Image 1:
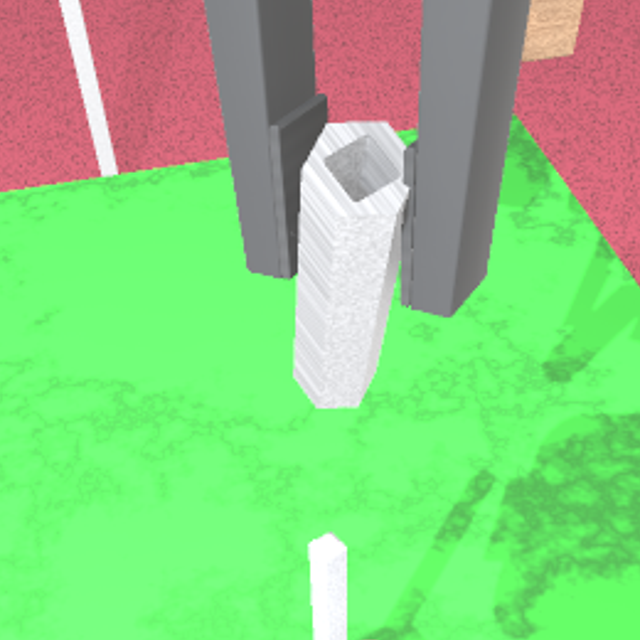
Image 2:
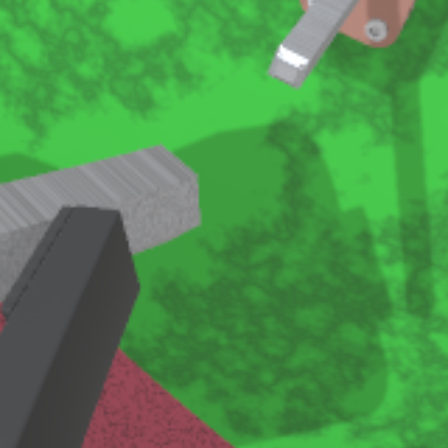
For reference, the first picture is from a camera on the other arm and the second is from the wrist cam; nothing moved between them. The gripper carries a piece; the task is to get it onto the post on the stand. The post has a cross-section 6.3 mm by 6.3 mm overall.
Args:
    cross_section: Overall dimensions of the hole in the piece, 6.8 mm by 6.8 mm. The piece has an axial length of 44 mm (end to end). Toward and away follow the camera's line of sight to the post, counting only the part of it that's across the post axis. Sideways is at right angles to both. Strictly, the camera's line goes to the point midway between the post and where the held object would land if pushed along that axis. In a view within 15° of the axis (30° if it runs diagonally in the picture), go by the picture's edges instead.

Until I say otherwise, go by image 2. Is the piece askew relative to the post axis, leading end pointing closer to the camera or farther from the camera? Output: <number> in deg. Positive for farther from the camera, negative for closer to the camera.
4

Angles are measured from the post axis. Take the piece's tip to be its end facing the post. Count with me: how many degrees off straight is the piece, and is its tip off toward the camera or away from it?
4 degrees, away from the camera.

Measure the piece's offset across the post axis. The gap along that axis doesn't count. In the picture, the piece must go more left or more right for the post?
More right
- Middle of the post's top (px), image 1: [327, 542]
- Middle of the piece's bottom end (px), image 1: [334, 375]
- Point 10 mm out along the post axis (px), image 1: [327, 510]
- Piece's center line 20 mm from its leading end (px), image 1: [344, 300]
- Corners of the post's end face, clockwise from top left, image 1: [311, 540], [330, 529], [344, 544], [325, 555]
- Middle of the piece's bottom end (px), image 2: [165, 193]
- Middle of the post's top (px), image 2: [286, 71]
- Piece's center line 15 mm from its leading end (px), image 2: [92, 216]
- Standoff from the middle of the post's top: 46.0 mm
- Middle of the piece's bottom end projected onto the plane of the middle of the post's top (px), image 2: [269, 60]
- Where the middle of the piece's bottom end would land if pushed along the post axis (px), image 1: [336, 552]

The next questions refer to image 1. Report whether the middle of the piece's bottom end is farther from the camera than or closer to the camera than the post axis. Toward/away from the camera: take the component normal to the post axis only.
Closer

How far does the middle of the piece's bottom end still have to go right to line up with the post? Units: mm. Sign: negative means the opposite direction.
-1.8

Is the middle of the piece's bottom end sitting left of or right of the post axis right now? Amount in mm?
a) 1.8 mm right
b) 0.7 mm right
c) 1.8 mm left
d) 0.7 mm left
a
